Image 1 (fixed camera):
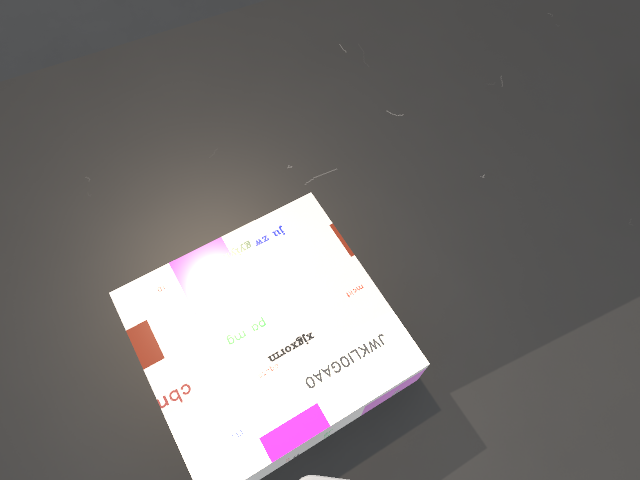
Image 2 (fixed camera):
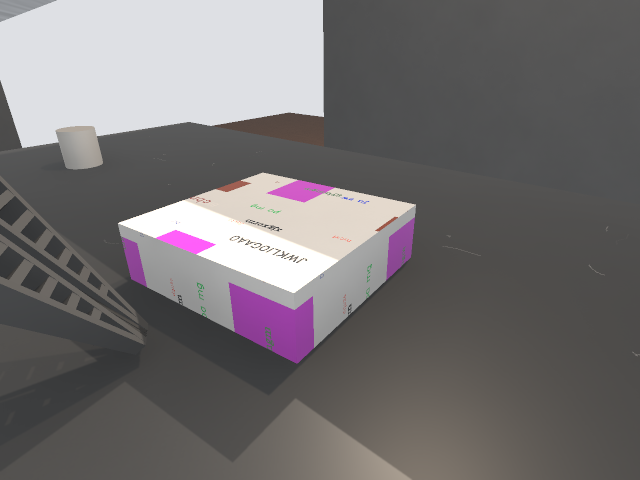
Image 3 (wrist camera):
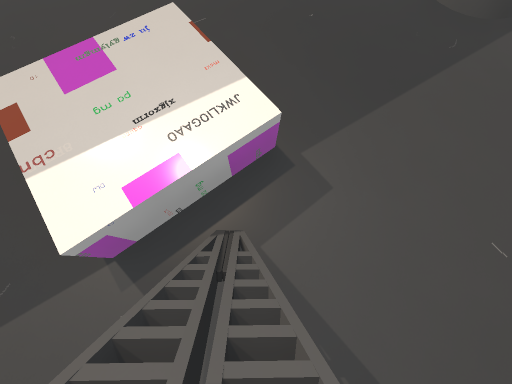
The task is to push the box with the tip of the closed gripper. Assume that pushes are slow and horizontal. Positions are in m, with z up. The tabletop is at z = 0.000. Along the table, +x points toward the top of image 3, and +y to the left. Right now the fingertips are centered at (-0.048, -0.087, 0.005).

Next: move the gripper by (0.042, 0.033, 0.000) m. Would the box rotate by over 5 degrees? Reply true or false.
false

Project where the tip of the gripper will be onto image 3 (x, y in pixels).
(169, 152)
